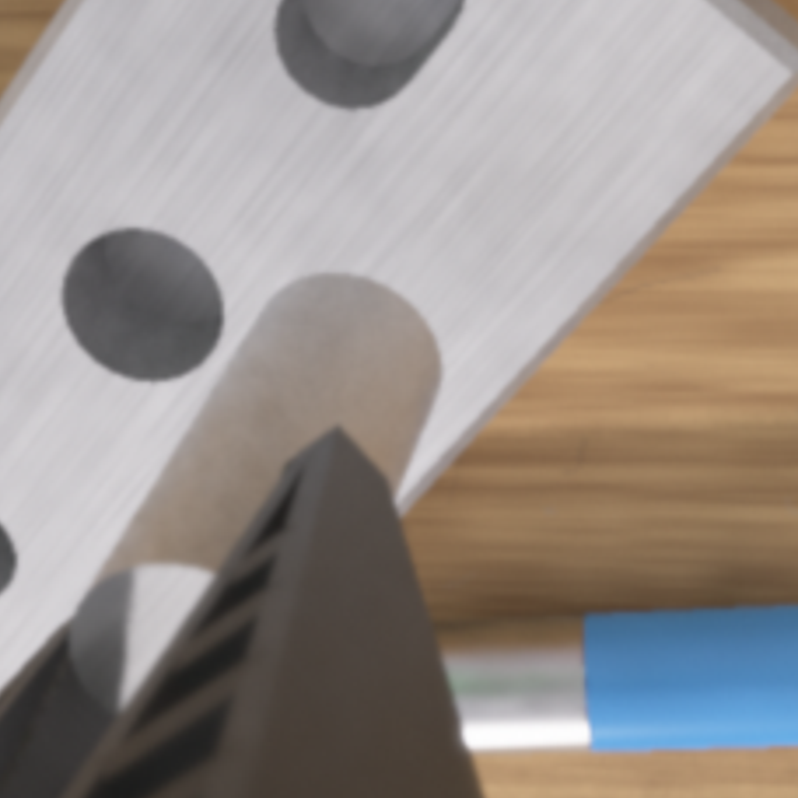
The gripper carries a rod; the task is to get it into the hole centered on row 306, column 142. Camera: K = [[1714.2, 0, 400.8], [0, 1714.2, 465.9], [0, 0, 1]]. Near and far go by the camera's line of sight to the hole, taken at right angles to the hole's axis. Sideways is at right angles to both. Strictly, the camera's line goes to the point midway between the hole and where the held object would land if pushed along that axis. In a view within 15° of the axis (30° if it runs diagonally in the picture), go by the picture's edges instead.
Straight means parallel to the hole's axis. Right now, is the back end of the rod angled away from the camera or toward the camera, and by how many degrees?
Away from the camera, 8 degrees
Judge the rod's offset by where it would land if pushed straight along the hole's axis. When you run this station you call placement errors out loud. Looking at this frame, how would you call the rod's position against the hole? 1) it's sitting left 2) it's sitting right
2
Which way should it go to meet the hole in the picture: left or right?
Left
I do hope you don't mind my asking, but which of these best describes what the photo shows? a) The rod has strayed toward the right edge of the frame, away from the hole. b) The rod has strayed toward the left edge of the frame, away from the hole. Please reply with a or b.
a
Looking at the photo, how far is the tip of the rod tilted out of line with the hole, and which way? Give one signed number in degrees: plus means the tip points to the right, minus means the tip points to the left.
3°
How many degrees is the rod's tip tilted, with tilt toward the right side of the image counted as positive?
3°
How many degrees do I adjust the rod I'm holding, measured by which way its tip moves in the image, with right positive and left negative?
-3°
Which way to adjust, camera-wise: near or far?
Far.
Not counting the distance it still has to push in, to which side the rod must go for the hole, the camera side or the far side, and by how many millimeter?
To the far side, 19.0 mm.
